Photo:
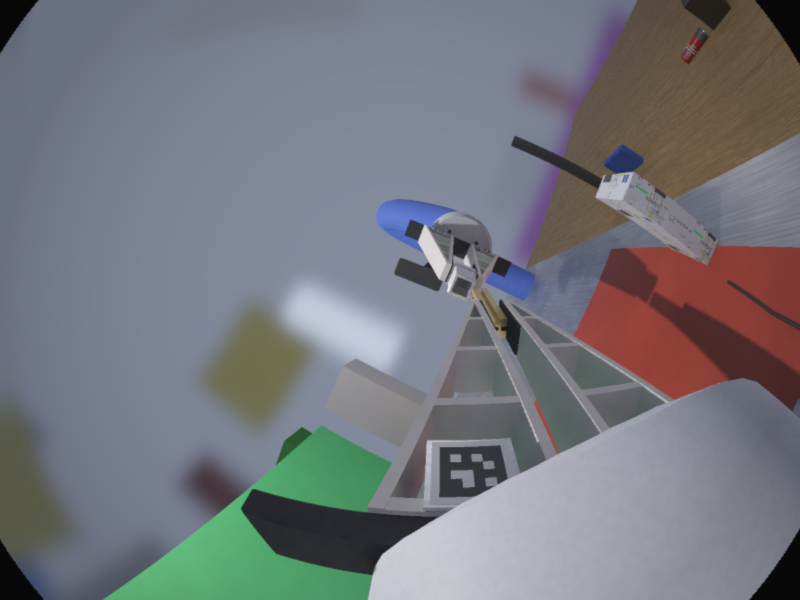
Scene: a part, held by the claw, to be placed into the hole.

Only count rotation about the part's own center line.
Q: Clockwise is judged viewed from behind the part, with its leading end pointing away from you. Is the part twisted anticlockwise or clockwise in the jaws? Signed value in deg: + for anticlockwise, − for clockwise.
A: 0
